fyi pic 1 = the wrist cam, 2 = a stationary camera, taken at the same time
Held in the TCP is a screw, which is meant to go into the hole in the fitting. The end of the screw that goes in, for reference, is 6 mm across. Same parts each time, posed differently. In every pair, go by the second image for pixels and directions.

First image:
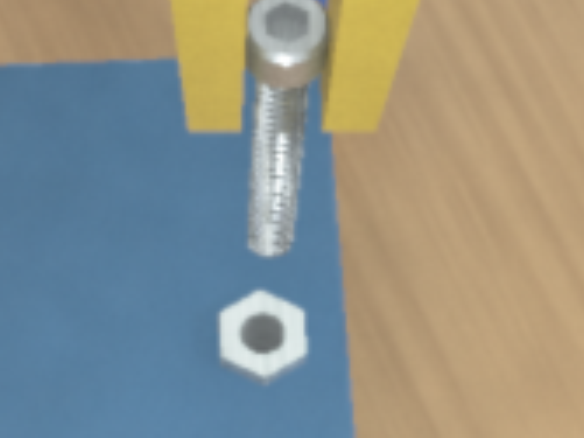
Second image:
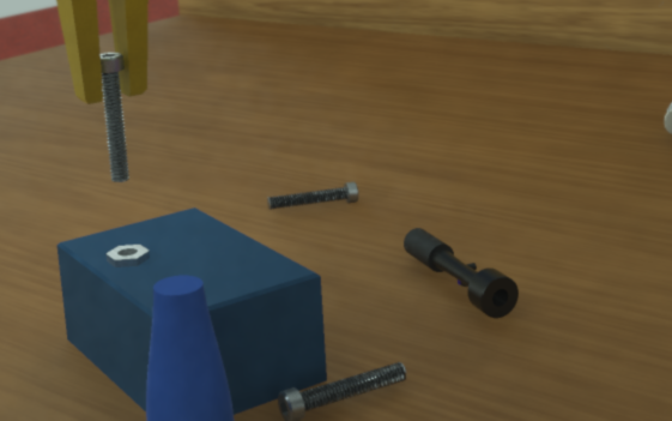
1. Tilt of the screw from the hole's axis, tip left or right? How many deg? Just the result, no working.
0 deg
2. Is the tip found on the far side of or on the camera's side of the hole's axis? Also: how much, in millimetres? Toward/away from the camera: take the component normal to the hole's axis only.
0.0 mm

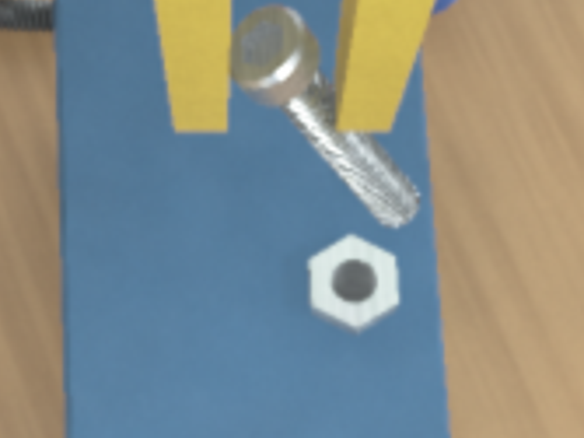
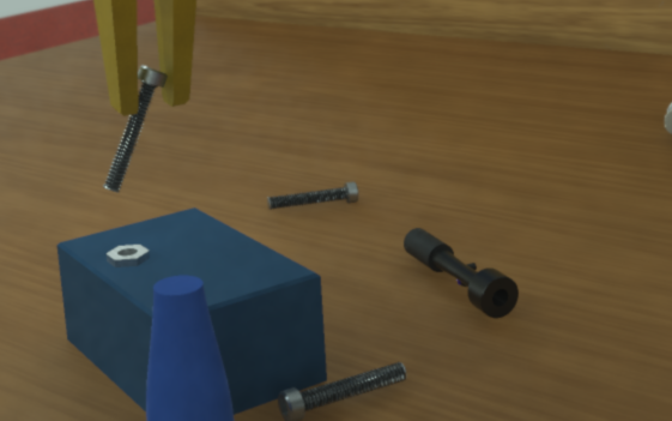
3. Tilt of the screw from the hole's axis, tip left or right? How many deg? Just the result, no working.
25 deg left
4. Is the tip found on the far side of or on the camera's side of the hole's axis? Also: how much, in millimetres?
1.3 mm to the camera's side

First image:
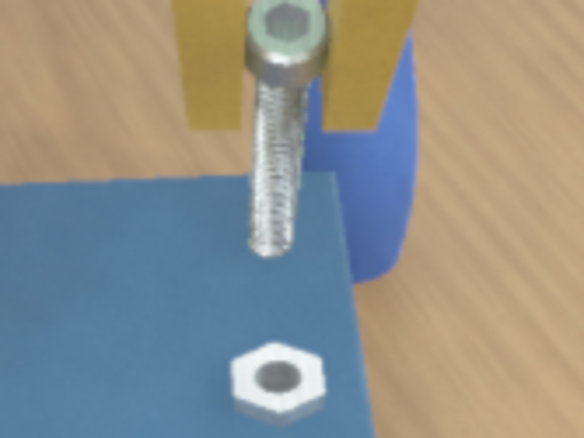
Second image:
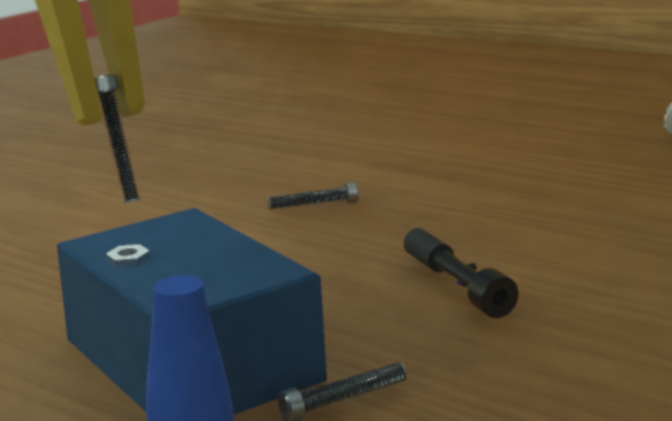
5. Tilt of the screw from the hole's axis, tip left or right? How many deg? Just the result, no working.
8 deg right
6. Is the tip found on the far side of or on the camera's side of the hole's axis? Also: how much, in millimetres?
4.8 mm to the camera's side

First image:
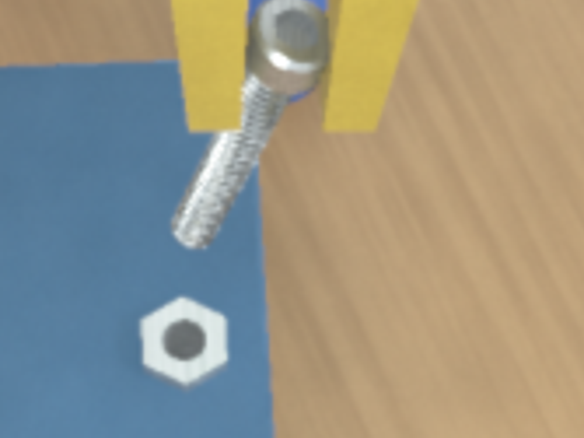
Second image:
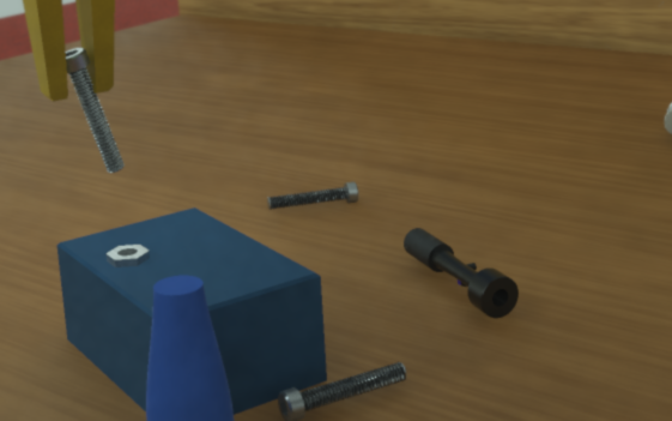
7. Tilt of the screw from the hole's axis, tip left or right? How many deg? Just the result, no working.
15 deg right
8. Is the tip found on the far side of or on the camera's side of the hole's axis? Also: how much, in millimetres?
1.3 mm to the camera's side
